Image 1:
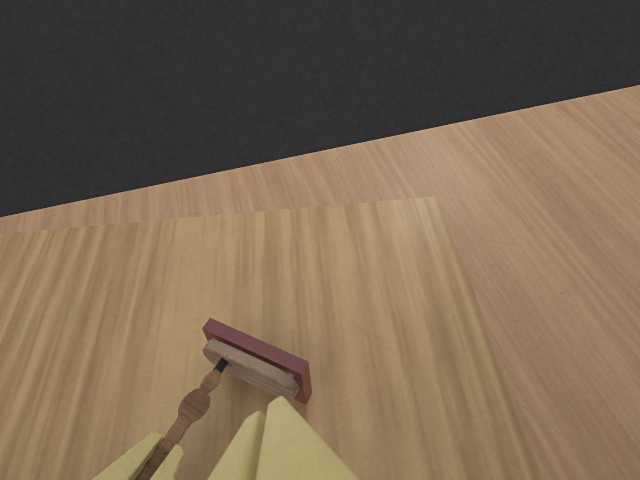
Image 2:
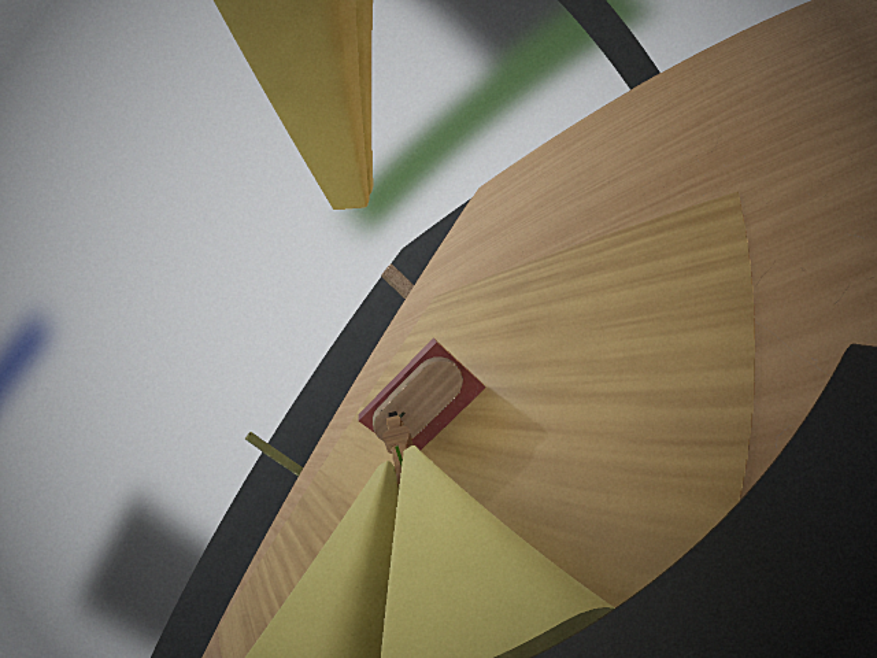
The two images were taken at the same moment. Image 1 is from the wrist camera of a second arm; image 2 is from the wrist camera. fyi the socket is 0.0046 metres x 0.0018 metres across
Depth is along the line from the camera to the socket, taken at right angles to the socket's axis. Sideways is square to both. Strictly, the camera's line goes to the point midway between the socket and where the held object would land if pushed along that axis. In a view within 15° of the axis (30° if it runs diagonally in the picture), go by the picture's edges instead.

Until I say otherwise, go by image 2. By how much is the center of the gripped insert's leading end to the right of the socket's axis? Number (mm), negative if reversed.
-3.4
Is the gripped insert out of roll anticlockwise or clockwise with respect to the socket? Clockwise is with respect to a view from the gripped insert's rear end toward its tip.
Clockwise
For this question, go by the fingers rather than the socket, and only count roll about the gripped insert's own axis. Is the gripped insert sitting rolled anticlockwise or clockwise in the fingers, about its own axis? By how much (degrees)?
Hard to tell from this view: probably between 29° clockwise and 14° anticlockwise. A closer look or another angle would help.
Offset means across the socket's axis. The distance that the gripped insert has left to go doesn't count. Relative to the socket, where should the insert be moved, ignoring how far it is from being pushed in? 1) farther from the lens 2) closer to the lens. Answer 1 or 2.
1
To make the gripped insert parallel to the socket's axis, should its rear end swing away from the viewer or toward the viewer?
Away
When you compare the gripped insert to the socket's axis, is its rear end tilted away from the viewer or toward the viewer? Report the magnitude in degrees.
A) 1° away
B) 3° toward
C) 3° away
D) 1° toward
B
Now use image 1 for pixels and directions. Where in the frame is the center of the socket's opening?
(229, 364)
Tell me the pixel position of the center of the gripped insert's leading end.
(225, 359)
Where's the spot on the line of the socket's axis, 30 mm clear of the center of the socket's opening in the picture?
(191, 423)
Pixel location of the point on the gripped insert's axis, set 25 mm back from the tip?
(193, 407)
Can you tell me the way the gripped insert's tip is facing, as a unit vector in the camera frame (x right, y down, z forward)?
[0.43, -0.66, 0.62]
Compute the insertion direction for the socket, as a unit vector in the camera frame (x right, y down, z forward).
[0.44, -0.69, 0.57]
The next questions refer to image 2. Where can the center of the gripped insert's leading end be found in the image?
(392, 413)
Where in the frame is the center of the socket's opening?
(400, 415)
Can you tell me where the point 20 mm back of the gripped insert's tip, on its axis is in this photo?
(396, 434)
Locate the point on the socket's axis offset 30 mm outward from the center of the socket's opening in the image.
(411, 452)
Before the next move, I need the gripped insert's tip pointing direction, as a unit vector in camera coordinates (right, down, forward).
[-0.20, -0.23, 0.95]
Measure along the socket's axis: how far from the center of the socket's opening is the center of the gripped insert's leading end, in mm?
0.2 mm
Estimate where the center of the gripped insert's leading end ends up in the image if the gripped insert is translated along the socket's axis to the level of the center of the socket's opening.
(392, 412)
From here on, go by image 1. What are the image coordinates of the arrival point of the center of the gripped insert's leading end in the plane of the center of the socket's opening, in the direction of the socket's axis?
(225, 359)
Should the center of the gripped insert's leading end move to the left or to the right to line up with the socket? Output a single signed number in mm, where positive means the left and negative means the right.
-2.9
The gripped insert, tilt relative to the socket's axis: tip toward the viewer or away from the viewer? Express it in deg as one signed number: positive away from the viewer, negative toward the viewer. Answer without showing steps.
3
